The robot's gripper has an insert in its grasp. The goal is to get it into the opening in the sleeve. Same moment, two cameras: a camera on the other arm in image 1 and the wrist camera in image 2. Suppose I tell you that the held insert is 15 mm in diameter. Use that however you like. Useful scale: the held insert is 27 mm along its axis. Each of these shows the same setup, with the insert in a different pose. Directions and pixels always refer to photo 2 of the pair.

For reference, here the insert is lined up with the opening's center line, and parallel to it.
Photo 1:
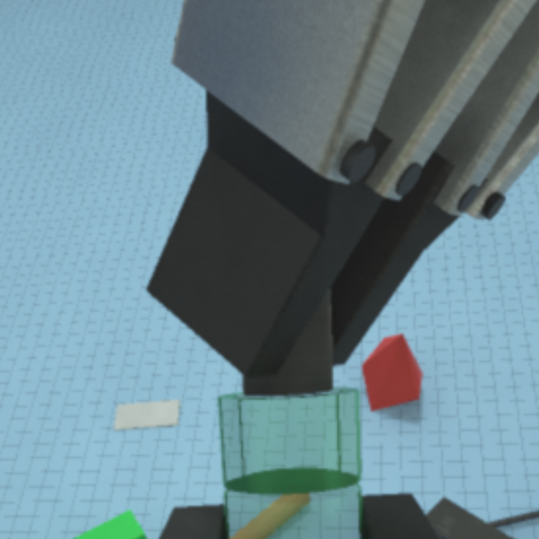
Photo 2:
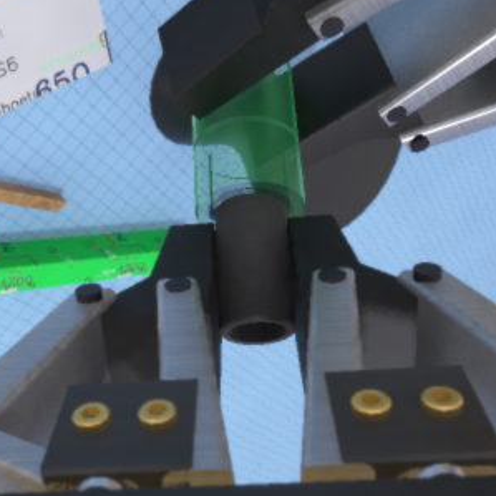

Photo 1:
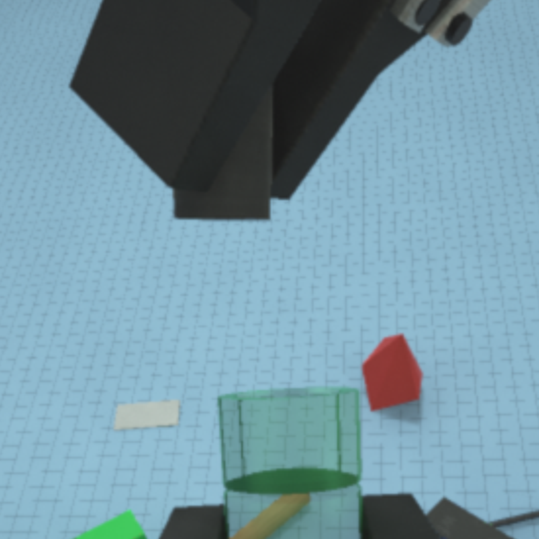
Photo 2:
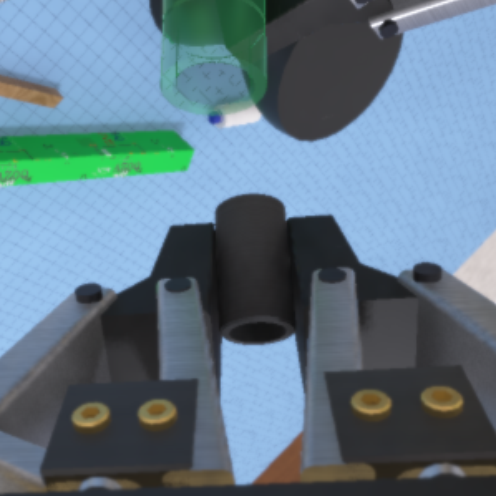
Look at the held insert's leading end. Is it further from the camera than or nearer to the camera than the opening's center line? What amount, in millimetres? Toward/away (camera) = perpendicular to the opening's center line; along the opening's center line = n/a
5.7 mm further
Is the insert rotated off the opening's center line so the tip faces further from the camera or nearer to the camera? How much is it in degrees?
6.6 degrees further
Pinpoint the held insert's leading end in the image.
(250, 212)
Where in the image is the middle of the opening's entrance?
(213, 87)
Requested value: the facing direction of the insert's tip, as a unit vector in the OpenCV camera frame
[-0.02, -0.89, 0.46]
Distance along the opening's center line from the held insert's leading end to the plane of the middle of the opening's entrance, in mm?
27.4 mm
